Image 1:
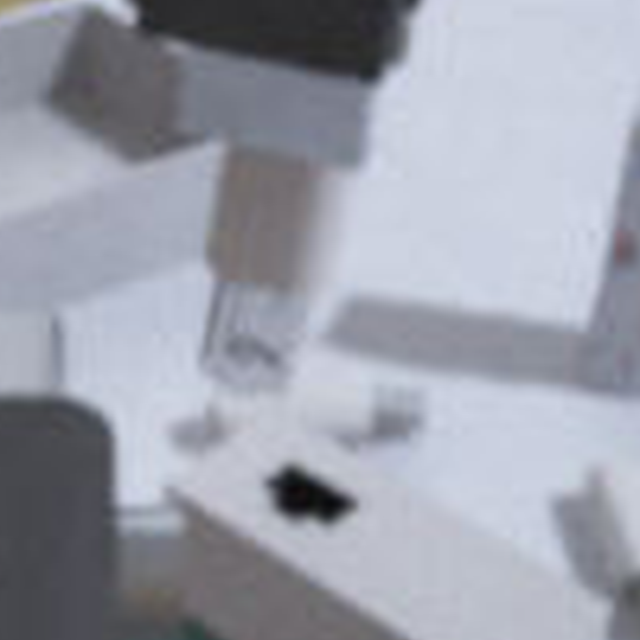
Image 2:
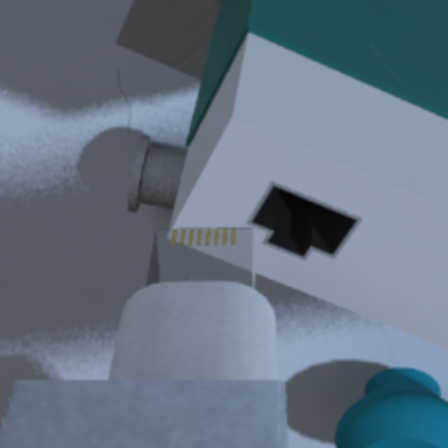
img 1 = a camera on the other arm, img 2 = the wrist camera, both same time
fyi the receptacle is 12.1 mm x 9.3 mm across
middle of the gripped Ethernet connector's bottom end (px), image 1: [245, 377]
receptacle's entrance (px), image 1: [310, 494]
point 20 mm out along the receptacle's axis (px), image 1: [326, 370]
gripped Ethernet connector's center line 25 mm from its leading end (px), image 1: [283, 199]
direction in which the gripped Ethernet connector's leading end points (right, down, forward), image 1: [-0.11, 0.86, 0.50]
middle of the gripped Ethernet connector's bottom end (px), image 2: [206, 250]
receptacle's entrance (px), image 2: [304, 220]
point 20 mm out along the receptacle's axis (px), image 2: [294, 331]
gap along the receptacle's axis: 12.4 mm
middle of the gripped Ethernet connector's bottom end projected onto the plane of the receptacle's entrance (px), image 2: [218, 186]
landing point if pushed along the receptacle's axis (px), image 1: [238, 451]
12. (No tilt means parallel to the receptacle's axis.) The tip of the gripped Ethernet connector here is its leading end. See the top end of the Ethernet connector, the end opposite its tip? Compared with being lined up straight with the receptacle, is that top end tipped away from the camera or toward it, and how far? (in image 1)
Away from the camera, 8 degrees.
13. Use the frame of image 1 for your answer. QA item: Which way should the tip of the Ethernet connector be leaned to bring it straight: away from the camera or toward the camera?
The tip should be leaned 8° away from the camera.
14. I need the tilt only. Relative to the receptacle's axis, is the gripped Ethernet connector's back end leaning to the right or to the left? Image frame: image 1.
right
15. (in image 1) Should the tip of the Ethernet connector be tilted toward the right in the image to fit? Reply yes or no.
yes
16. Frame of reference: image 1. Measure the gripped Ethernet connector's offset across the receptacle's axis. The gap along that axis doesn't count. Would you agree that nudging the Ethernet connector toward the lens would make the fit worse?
No
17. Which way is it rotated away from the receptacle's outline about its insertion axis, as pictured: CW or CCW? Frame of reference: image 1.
CCW
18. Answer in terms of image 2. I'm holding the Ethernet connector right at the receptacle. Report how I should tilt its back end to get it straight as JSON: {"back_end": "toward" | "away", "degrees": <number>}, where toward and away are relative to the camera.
{"back_end": "away", "degrees": 10}
